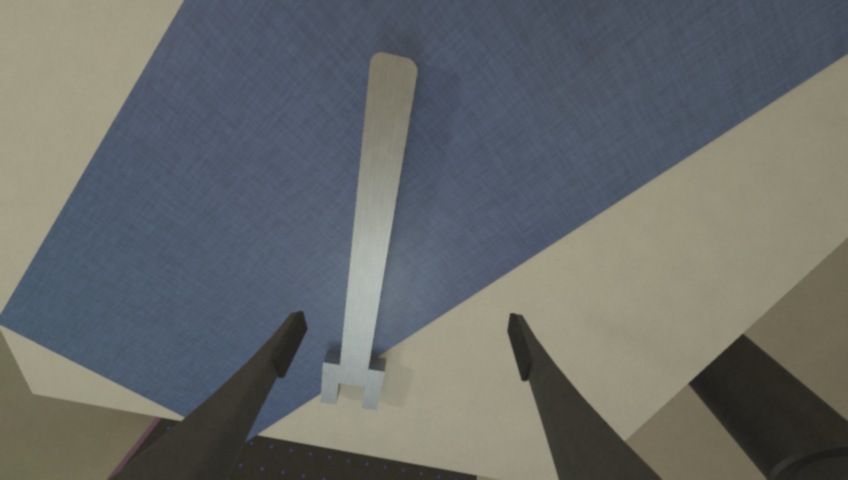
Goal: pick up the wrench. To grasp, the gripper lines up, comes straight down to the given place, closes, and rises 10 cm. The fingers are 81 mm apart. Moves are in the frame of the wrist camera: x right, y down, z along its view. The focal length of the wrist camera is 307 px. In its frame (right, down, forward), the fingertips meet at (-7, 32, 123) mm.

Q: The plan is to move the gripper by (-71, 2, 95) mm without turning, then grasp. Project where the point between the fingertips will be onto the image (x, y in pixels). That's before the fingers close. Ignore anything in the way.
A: (314, 287)

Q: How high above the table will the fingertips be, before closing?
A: 4 mm

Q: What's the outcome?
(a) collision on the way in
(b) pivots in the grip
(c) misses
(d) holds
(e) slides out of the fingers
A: a

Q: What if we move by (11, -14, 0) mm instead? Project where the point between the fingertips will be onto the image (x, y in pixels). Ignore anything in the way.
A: (434, 284)

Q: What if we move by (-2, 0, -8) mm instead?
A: (399, 326)
